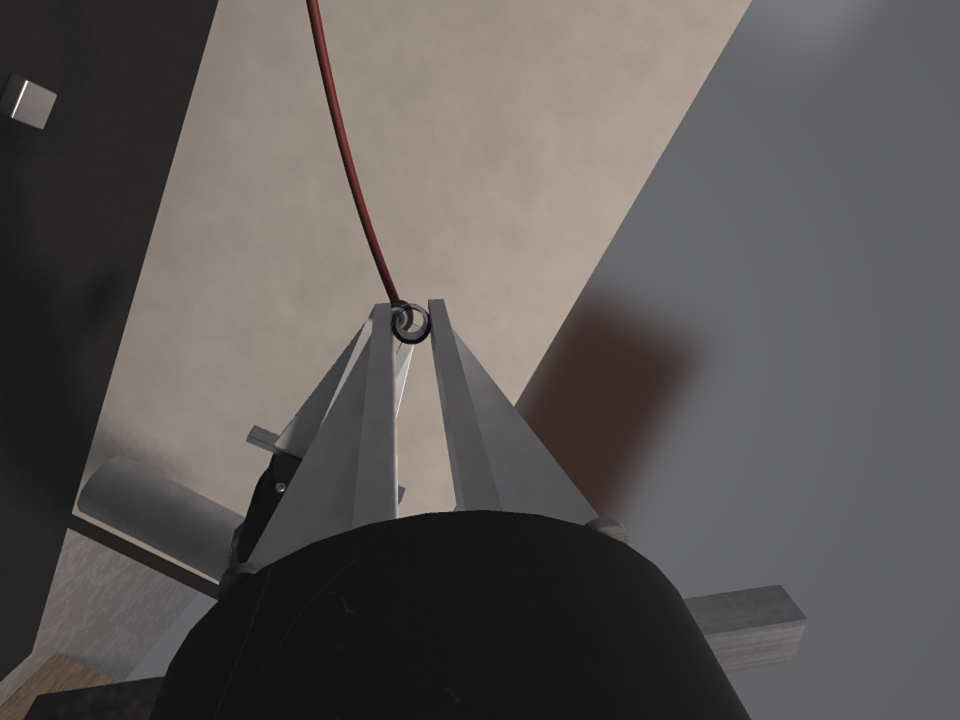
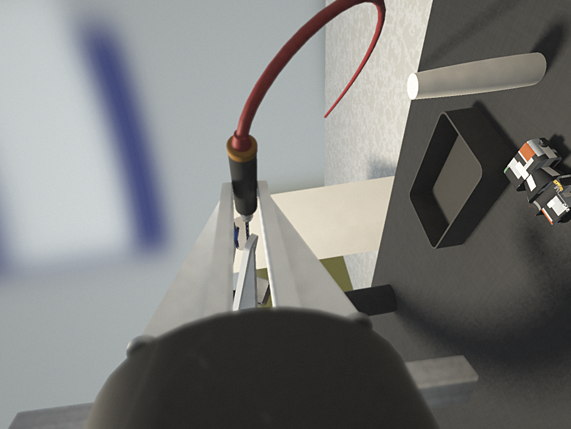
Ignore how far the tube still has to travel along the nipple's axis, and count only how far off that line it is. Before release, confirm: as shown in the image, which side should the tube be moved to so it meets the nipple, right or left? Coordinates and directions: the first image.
Left
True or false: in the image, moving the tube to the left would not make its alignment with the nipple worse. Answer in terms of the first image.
True
